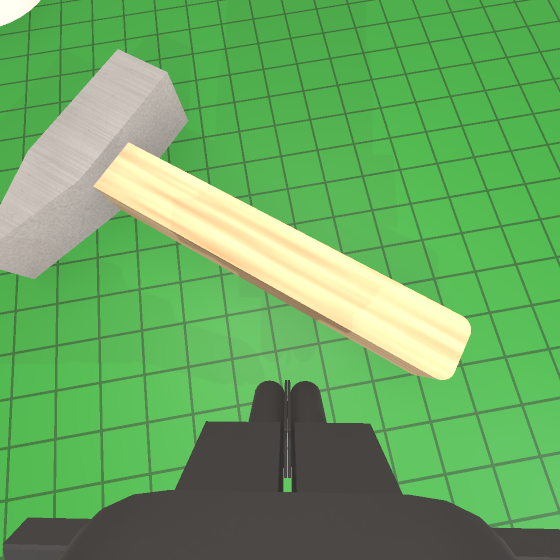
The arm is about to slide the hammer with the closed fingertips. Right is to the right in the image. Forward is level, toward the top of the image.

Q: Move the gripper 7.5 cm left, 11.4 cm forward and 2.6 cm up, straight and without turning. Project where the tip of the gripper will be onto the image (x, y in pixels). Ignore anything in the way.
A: [111, 125]

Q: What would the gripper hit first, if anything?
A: Nothing

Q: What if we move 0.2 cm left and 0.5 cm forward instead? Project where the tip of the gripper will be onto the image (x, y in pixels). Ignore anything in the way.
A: [282, 387]

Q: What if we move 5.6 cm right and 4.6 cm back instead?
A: [438, 531]

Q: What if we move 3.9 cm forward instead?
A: [286, 305]

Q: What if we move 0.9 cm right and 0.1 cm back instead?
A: [308, 400]
